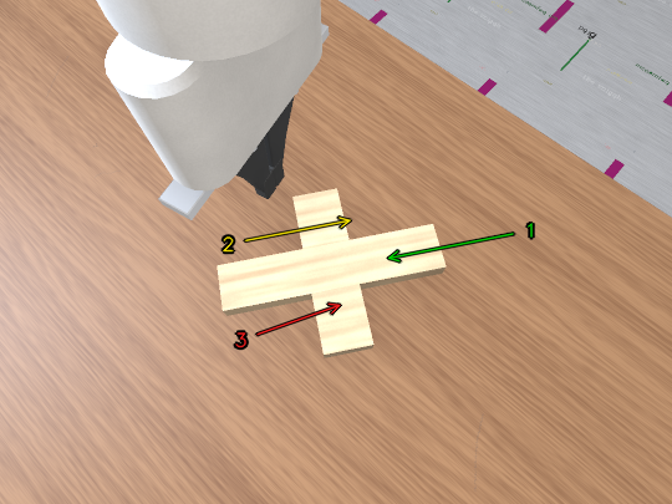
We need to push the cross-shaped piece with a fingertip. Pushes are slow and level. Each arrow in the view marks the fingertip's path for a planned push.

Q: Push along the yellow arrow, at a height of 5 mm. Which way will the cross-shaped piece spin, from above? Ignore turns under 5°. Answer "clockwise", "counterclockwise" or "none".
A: clockwise

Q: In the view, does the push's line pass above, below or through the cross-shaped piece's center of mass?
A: Above it

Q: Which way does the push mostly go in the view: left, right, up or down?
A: right
